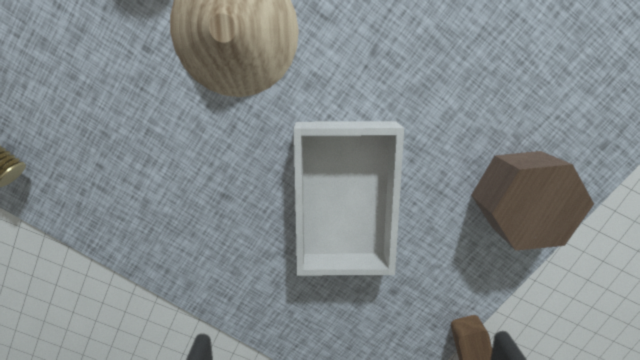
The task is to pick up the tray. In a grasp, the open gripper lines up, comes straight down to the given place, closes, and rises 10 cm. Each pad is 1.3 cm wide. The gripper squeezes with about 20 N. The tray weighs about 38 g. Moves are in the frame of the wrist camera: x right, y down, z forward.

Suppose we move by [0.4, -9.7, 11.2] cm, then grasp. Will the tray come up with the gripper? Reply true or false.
false

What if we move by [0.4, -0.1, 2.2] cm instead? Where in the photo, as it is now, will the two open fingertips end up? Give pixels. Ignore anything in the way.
[240, 321] and [475, 319]

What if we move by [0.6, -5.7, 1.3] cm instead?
[242, 164] and [494, 162]

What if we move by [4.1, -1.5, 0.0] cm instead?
[346, 301] and [625, 299]

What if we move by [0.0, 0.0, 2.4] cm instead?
[230, 322] and [463, 320]

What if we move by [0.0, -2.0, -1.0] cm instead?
[202, 294] and [506, 292]

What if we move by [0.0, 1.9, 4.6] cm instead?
[242, 347] and [443, 345]

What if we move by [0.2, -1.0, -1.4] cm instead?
[205, 336] and [523, 333]
